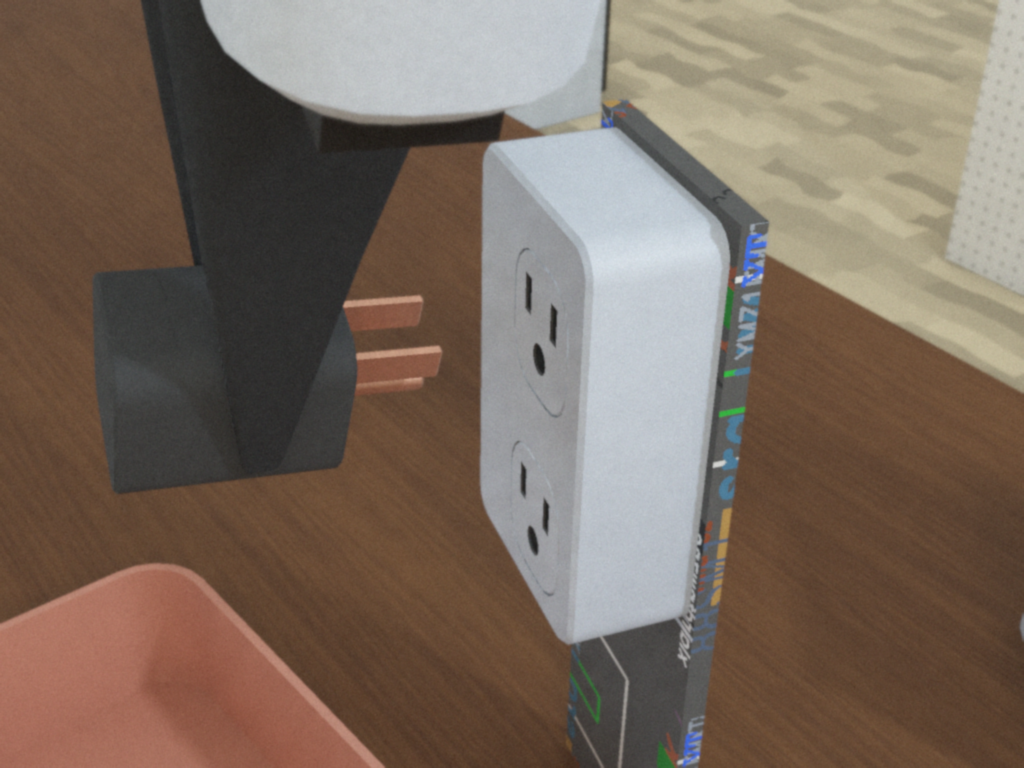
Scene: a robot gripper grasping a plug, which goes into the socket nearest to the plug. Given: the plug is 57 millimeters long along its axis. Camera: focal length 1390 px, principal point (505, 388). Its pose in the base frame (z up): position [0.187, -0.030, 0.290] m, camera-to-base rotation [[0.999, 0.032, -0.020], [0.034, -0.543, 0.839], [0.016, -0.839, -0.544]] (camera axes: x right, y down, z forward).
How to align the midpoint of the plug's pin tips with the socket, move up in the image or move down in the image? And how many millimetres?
0.3 mm up
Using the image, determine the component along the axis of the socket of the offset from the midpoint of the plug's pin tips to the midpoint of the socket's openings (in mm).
22.6
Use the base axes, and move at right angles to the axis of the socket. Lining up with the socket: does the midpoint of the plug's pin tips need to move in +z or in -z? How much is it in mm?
0.3 mm +z
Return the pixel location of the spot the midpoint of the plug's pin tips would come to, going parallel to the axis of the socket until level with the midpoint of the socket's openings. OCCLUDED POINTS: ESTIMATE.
(540, 334)
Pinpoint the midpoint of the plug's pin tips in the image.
(425, 354)
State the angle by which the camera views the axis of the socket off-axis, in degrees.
71
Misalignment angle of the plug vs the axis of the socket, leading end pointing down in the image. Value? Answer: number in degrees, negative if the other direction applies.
+4
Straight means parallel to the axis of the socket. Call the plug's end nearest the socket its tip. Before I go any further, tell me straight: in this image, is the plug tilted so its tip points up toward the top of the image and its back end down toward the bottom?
No
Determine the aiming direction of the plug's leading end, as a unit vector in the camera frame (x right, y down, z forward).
[0.93, -0.10, 0.34]
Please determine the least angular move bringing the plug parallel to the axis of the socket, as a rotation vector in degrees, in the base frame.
[2, -5, 0]
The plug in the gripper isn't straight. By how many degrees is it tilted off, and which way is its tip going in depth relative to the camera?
3°, tip away from the camera
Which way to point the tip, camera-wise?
Toward the camera.
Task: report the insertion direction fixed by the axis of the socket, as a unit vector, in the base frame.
[0.93, 0.37, 0.00]
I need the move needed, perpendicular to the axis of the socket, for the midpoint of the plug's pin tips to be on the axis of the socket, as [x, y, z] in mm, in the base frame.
[-0.1, 0.1, 0.3]
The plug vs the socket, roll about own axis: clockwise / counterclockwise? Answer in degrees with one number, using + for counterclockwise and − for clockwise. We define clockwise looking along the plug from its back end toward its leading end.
-17
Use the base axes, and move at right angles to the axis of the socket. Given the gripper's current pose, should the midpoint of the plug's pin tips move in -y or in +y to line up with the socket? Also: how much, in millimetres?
0.1 mm +y
